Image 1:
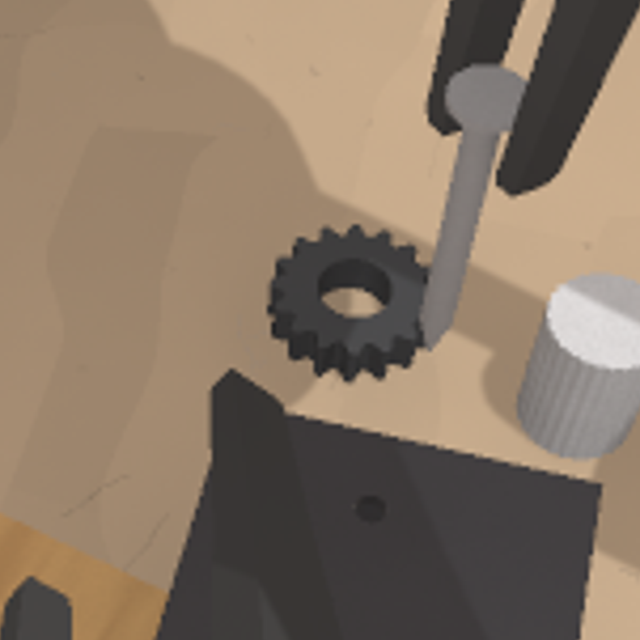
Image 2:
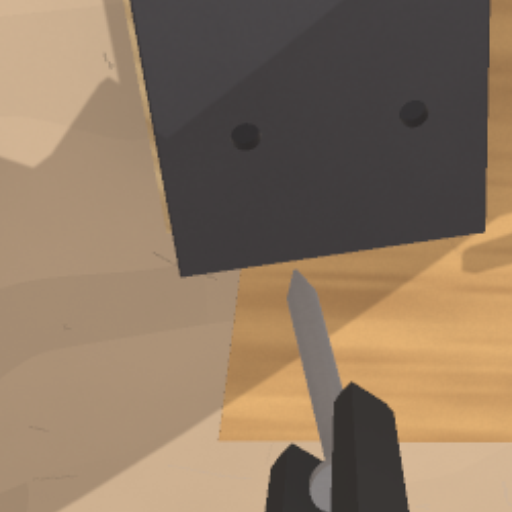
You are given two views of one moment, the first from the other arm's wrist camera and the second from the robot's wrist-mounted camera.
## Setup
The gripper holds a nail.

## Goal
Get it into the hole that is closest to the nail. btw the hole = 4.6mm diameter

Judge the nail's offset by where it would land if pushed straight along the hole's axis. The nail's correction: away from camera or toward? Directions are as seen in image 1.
Away from the camera.
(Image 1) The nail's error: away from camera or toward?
Toward the camera.
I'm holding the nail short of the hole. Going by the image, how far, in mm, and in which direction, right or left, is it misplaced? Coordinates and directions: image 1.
2.8 mm, right
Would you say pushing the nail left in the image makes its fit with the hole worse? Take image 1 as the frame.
No
